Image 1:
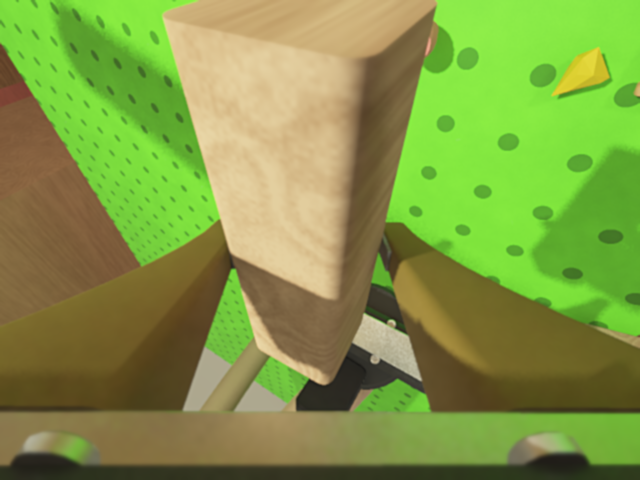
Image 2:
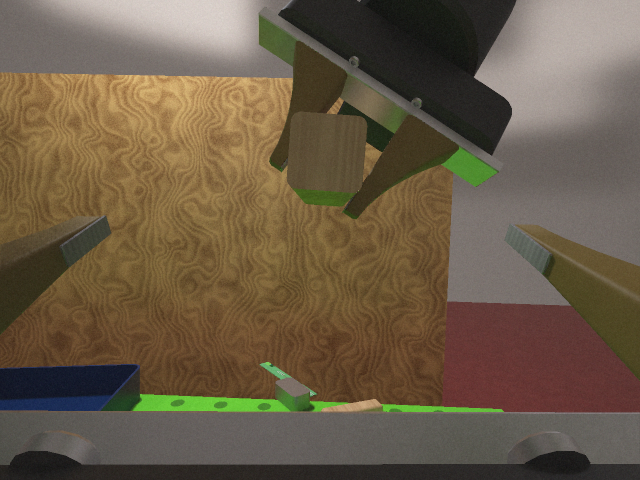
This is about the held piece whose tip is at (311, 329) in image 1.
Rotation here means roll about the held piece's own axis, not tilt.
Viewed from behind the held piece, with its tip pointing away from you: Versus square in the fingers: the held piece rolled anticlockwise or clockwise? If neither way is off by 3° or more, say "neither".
clockwise
